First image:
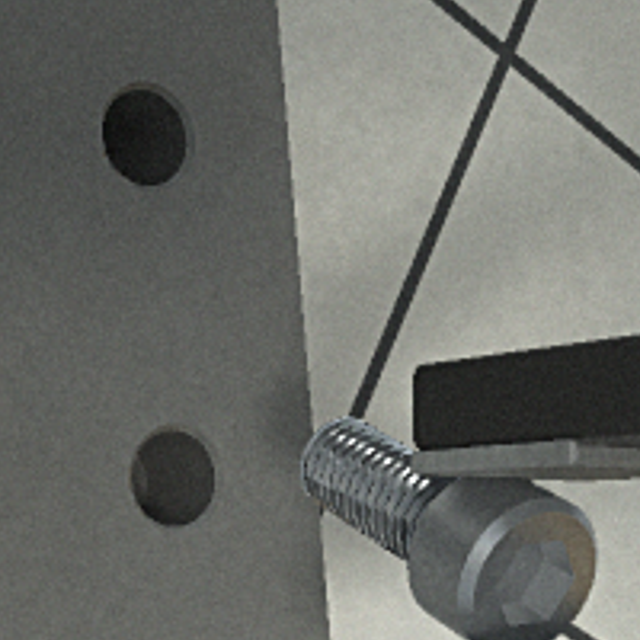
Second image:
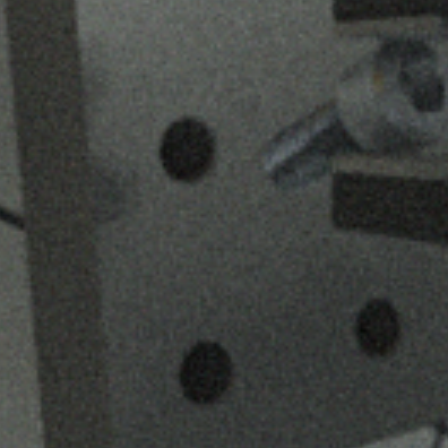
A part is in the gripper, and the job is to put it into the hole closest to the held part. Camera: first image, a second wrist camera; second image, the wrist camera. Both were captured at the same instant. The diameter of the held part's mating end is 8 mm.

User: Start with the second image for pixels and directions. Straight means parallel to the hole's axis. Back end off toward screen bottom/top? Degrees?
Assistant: Toward screen top, 21°

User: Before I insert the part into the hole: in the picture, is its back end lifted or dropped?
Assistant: Lifted

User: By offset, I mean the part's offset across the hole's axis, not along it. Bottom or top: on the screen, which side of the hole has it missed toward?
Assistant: bottom

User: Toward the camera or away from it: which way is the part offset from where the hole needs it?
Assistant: Toward

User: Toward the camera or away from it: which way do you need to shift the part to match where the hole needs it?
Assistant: Away

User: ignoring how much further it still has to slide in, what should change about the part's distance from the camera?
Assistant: make it farther
